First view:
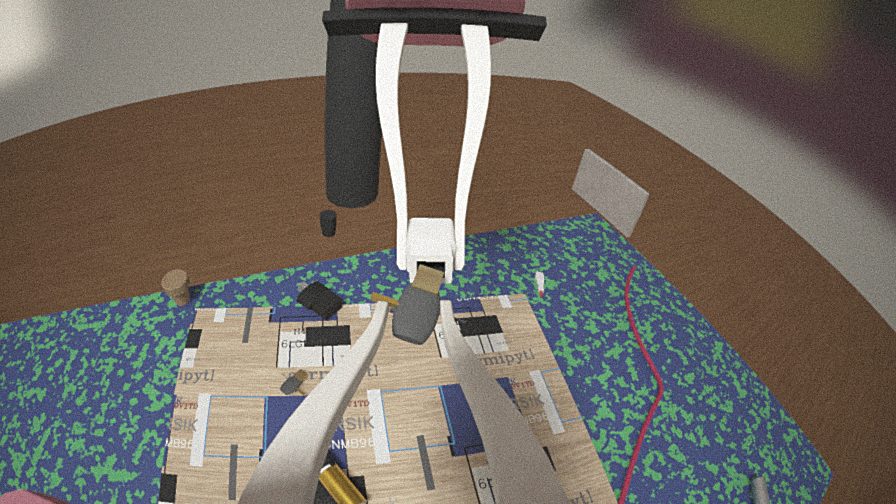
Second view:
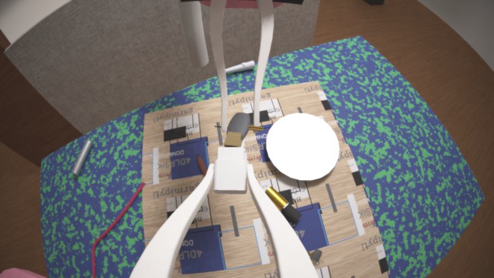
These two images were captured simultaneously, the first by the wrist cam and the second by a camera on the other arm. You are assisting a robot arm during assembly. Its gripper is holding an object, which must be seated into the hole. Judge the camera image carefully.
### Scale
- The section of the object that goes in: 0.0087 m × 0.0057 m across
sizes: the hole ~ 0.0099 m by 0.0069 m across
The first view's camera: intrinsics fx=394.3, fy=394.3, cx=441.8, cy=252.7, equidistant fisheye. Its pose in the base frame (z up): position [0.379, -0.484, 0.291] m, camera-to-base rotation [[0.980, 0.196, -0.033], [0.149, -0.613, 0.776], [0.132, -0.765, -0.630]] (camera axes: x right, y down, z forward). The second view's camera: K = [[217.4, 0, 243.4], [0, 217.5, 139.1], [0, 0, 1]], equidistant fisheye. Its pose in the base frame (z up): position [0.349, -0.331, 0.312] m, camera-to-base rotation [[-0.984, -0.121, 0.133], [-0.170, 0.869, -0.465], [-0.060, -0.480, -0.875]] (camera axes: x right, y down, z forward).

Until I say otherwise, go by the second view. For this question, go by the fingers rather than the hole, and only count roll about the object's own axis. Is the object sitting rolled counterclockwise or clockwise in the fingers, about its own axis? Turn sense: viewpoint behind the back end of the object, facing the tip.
Clockwise

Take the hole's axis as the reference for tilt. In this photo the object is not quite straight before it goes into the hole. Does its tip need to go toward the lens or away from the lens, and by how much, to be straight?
Away from the lens, 13.1°

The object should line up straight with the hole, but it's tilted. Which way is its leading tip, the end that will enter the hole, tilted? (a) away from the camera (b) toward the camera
b

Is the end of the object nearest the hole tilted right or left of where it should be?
left

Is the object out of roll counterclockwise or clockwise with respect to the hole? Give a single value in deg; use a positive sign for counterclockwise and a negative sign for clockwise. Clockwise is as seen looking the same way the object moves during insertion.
-11.9
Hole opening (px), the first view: x=430, y=269
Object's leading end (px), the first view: x=430, y=273
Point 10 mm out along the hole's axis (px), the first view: x=431, y=287
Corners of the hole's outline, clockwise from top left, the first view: x=416, y=261, x=445, y=261, x=444, y=277, x=416, y=277
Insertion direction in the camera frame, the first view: [-0.03, -0.54, 0.84]
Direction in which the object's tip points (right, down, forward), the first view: [0.23, -0.70, 0.68]
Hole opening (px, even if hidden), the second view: x=231, y=150
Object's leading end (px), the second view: x=231, y=148
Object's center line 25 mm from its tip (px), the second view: x=242, y=116
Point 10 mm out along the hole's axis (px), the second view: x=231, y=134
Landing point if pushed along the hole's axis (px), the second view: x=231, y=150
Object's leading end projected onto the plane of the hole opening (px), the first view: x=430, y=270

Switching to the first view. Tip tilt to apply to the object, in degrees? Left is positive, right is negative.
+15.0°

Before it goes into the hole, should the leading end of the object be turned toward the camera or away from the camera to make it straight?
away

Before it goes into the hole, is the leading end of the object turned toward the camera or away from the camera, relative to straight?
toward

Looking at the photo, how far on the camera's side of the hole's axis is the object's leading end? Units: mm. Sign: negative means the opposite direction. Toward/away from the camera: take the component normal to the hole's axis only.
-0.3

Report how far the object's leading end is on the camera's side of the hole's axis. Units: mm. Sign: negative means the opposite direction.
-0.3
